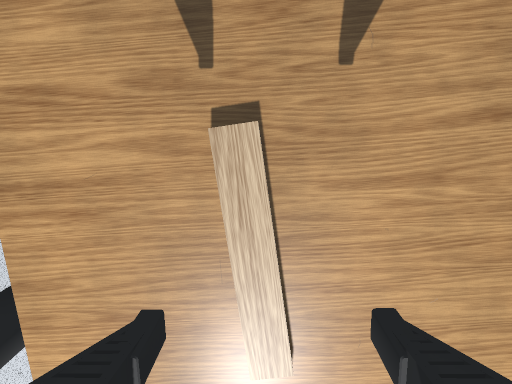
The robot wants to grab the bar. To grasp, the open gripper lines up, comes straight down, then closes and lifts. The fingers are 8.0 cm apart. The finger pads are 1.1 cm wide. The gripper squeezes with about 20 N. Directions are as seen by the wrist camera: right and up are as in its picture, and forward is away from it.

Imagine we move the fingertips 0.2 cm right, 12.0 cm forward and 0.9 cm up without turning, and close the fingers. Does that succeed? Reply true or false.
true

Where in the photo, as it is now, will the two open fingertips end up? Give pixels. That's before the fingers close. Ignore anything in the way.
[211, 248] and [317, 247]

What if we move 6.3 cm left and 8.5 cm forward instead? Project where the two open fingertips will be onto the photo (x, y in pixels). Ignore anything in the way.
[105, 271] and [227, 270]
